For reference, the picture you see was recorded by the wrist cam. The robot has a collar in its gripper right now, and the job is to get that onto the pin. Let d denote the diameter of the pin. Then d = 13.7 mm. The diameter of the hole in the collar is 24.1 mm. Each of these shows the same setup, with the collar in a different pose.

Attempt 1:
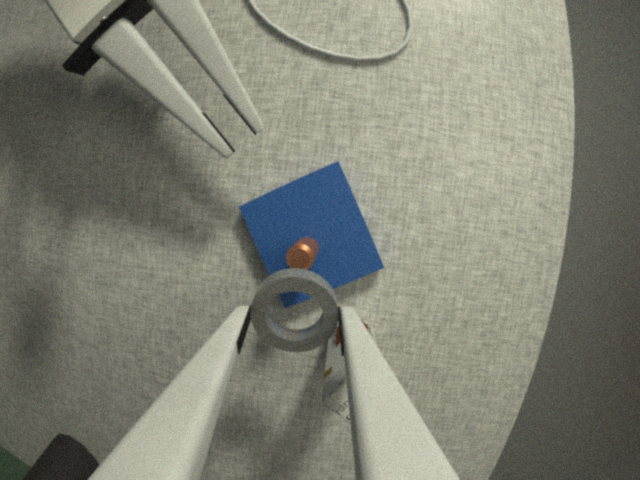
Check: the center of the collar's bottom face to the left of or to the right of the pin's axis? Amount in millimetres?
0.4 mm right
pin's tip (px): (299, 258)

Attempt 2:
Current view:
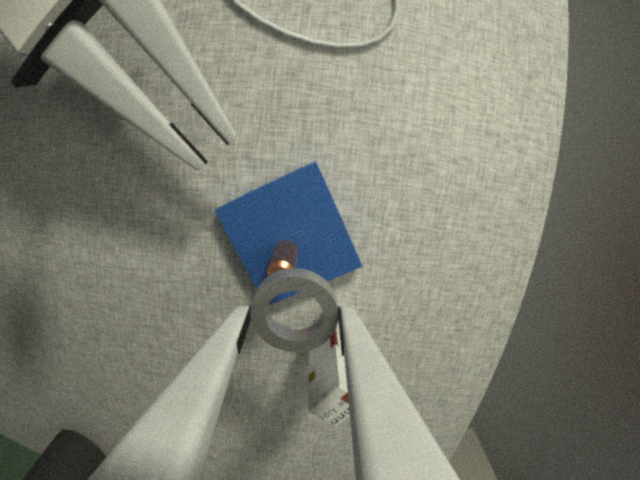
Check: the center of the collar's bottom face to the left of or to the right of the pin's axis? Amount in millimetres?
9.2 mm right
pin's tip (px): (280, 275)

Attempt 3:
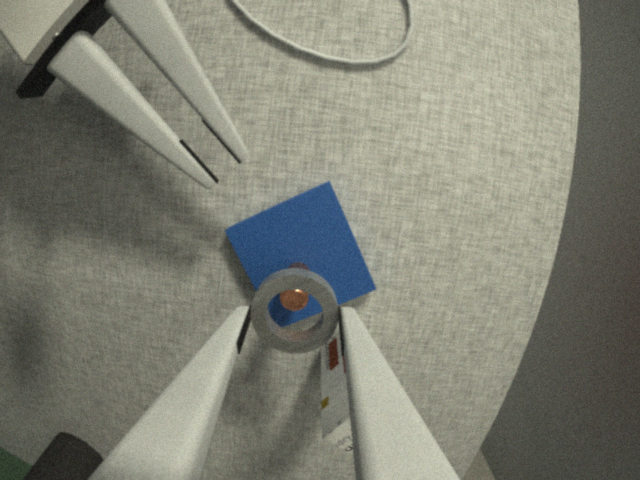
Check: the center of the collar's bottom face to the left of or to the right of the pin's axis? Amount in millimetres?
1.2 mm right
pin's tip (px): (293, 299)

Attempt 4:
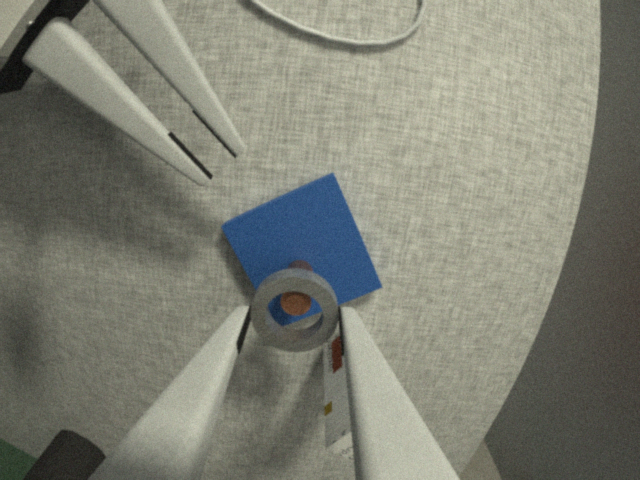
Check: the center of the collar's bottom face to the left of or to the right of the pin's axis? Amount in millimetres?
0.0 mm
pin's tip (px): (295, 304)

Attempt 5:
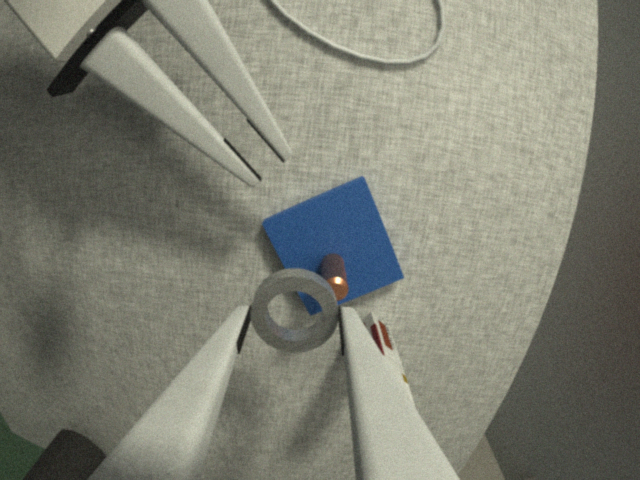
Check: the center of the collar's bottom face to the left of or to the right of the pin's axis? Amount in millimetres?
18.7 mm left
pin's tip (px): (335, 291)

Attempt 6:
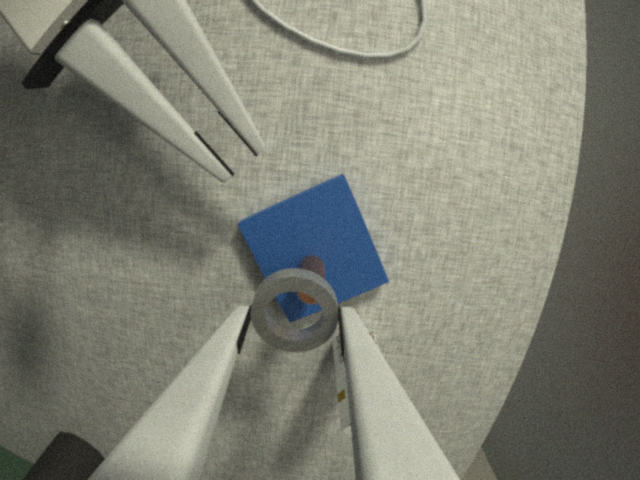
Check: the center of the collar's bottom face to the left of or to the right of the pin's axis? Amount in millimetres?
6.9 mm left
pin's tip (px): (311, 293)

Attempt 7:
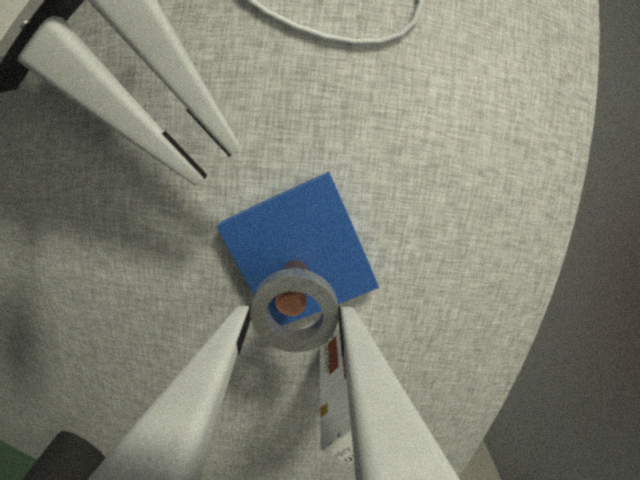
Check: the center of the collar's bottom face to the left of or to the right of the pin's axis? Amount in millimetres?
2.2 mm right
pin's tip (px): (290, 304)
